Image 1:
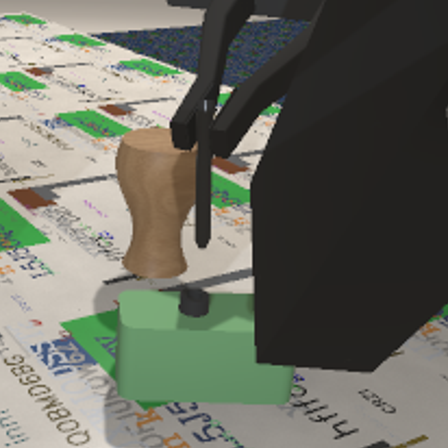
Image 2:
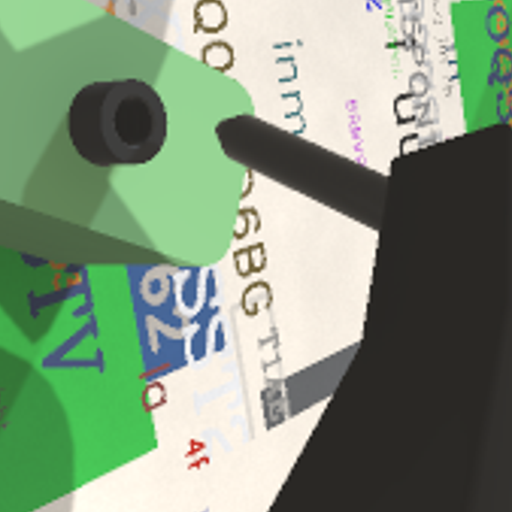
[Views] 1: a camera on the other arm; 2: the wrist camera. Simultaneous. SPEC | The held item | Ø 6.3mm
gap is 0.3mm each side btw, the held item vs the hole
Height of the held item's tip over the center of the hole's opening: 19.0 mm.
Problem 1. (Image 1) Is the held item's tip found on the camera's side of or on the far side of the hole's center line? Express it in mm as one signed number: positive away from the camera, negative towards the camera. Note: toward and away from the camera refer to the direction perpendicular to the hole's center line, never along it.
2.8
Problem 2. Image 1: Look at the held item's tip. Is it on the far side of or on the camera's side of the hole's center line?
Far side
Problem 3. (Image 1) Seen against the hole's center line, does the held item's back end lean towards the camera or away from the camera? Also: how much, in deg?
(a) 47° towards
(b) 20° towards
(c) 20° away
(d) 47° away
c
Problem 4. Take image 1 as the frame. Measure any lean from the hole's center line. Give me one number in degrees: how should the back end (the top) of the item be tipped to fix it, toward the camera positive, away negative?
+20°
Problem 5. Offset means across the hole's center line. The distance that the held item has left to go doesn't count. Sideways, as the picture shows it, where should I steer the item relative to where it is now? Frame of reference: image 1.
Further left
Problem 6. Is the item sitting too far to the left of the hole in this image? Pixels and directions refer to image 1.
No
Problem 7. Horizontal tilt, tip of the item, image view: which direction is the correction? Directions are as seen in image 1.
Left
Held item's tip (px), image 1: [202, 248]
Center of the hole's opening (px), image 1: [194, 294]
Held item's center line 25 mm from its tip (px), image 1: [203, 184]
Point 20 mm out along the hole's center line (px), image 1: [199, 249]
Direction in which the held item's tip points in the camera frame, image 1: [-0.02, 1.00, 0.02]
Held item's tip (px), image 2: [223, 128]
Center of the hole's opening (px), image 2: [135, 121]
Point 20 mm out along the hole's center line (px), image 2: [240, 113]
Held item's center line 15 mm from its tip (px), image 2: [299, 164]
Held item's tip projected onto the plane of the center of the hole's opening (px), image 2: [122, 135]
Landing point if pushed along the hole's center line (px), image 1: [198, 291]
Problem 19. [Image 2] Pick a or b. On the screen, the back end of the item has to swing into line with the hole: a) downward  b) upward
b
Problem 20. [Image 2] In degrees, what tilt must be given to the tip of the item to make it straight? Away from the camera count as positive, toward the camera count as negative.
-8°
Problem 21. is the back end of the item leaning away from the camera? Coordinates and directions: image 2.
no
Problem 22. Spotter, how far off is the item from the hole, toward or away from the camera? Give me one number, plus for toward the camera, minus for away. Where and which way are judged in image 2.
+2.4 mm
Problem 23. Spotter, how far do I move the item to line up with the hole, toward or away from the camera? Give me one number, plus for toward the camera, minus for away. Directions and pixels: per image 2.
-2.4 mm
